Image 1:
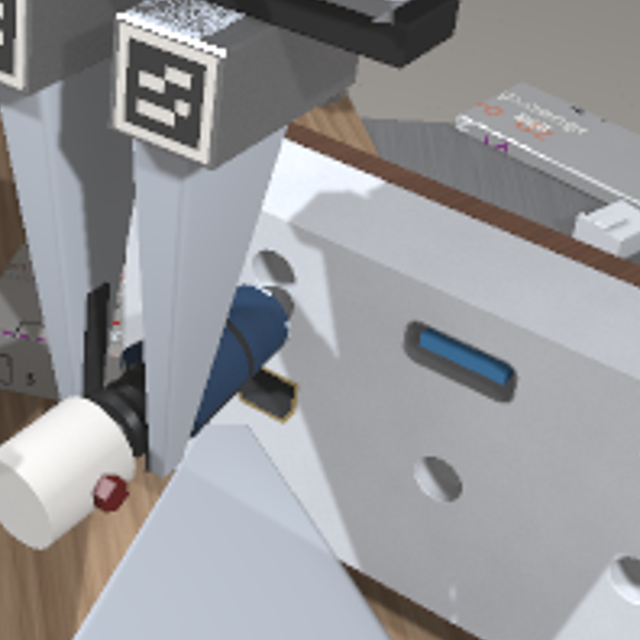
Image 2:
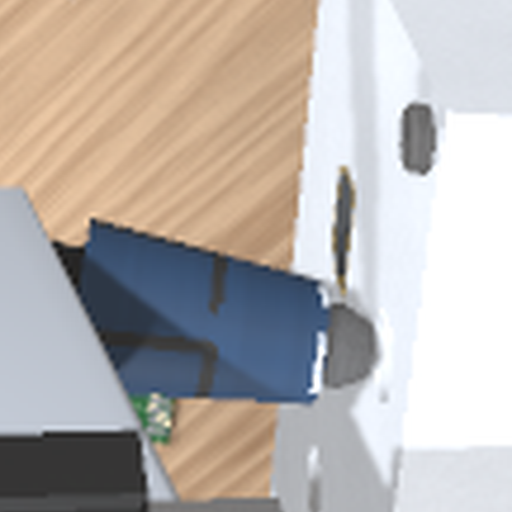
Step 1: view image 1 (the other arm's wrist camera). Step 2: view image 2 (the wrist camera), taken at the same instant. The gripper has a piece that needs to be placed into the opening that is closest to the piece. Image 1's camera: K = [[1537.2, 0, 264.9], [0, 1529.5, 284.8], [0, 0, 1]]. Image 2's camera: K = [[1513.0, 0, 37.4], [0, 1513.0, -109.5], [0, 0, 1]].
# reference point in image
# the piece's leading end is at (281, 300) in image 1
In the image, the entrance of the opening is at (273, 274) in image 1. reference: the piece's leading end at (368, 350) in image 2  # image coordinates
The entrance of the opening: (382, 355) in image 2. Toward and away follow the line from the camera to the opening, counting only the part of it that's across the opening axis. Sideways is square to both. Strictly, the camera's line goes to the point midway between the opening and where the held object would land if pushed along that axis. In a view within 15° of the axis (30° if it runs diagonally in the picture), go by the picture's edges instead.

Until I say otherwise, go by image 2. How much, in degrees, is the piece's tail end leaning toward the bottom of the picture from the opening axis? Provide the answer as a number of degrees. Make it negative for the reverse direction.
-6
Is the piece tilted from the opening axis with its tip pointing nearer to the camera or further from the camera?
nearer
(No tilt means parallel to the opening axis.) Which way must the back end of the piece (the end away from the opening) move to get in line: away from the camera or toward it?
Toward it
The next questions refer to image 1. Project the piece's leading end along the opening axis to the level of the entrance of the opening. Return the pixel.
(282, 299)
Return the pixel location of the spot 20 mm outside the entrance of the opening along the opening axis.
(205, 325)
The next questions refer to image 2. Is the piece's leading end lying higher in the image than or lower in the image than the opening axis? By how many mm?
0 mm
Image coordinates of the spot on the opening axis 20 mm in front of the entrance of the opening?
(195, 345)
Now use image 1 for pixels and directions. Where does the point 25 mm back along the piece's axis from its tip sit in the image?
(188, 370)
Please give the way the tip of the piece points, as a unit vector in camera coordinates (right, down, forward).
[0.64, -0.48, 0.59]
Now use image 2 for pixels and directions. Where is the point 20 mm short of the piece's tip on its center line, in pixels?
(188, 321)
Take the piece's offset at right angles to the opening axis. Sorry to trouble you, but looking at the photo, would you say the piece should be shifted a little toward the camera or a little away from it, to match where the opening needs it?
toward
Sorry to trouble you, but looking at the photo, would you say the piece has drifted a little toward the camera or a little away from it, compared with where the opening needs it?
away
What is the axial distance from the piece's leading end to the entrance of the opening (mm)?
0 mm
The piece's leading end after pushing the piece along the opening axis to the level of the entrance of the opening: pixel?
(372, 351)
